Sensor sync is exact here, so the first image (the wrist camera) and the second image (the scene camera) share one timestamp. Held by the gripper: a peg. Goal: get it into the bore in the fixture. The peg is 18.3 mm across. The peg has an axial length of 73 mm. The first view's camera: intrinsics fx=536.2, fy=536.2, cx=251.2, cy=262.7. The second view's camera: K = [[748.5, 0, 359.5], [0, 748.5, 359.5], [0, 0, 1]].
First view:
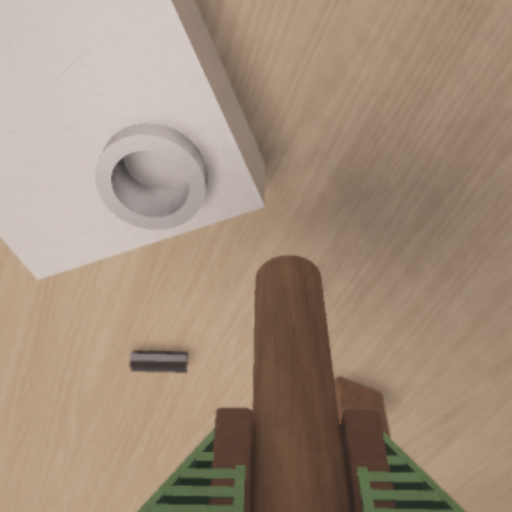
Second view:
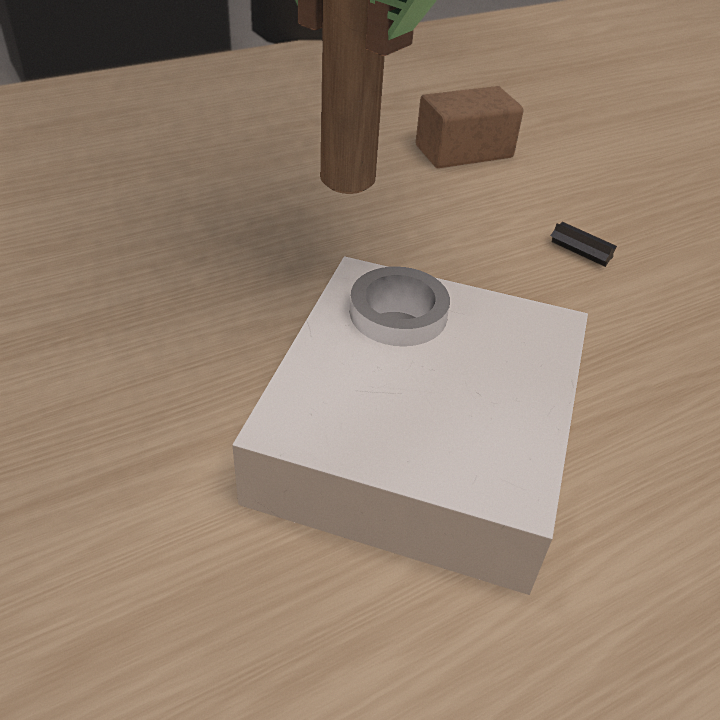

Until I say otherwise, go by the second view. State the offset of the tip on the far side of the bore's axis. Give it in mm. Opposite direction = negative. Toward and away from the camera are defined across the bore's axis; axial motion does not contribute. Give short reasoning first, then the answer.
The second view: tip at (347, 182), bore at (400, 296)
The first view: tip at (287, 276), bore at (150, 185)
Let g be the gap along the axis, d the offset away from the second view's camera, and s the offset to the right in the second view
s ≈ -19.5 mm
In the second view it looks 35.4 mm out along the axis: 0.79 g + 0.62 d + 0.03 s = 35.4
In the first view it looks 42.9 mm across the axis (right is positive): 0.84 d - 0.54 s = 42.9
Solving: g = 15.3 mm, d = 38.5 mm
Answer: +38.5
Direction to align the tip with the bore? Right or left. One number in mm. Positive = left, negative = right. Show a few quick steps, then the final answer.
Tip at (347, 182), bore at (400, 296)
Gap along the axis ≈ 15.6 mm
Pushed straight in, it lands at (345, 222)
Its miss has a component of 59.7 px left
Scale that way ≈ 3.07 px/mm
Offset = 59.7 / 3.07 = 19.4 mm
Answer: -19.4
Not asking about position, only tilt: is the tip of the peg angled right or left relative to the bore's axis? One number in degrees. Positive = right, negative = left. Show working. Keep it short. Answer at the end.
Tip at (347, 182)
50 mm back along its center line: (354, 26)
If it were straight, that would be at (354, 26)
The difference has a component of 0.0 px left
At about 3.51 px/mm, that's 0.0 / 3.51 = 0.0 mm
Its tail end leans asin(0.0 / 50) = 0° that way
Answer: 0
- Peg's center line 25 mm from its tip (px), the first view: (291, 344)
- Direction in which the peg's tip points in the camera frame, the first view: [0.02, -0.64, 0.77]
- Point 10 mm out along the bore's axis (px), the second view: (403, 270)
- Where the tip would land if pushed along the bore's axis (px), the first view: (286, 242)
